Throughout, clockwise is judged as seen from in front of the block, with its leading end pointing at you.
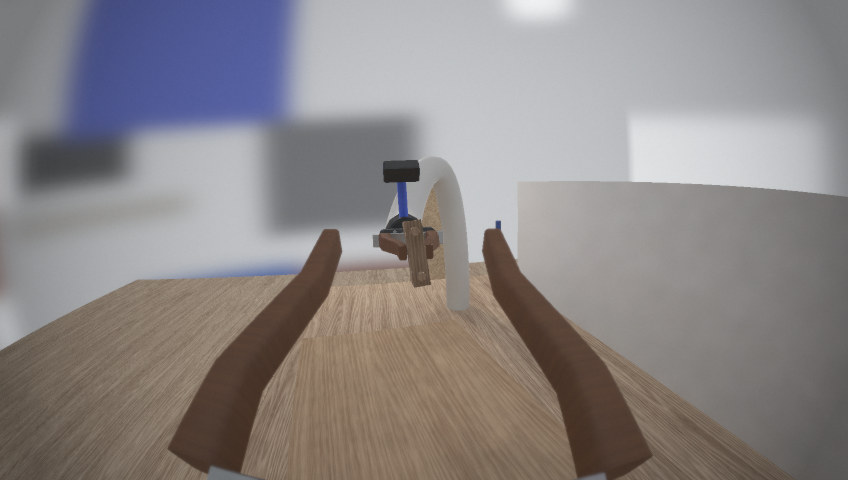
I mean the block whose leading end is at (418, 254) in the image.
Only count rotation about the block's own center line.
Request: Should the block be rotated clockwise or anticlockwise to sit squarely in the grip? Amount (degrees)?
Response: 6° clockwise
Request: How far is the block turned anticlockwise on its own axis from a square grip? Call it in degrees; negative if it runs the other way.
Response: 6
